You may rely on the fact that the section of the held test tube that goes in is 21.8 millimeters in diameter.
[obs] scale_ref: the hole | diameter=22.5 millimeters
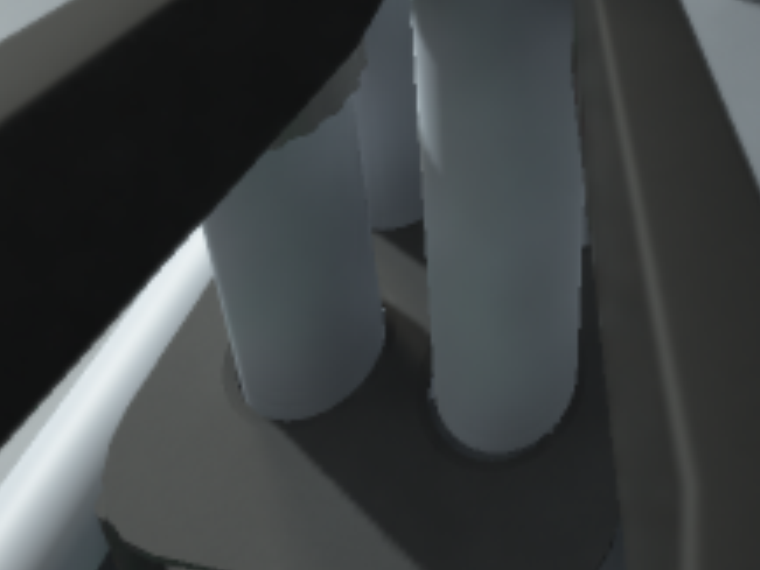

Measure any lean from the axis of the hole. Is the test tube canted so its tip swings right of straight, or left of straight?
Left
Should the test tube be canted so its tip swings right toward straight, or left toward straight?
Right
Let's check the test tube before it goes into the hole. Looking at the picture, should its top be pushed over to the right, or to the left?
Left
